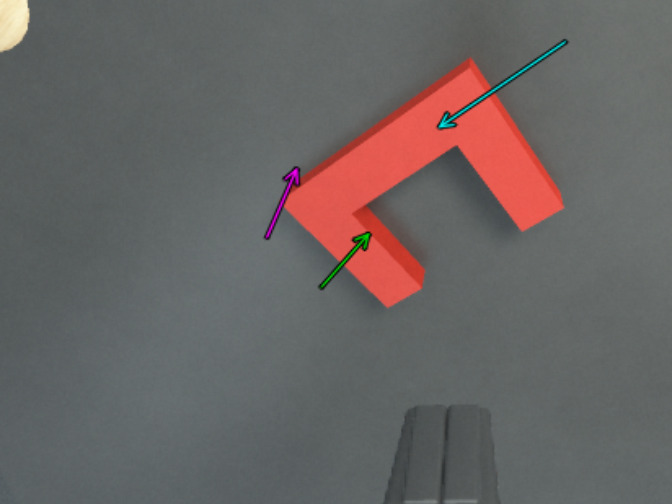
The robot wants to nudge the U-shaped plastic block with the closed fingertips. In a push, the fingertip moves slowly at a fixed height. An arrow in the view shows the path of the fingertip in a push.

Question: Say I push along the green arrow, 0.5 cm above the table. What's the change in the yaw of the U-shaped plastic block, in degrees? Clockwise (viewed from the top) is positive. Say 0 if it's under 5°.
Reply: 0
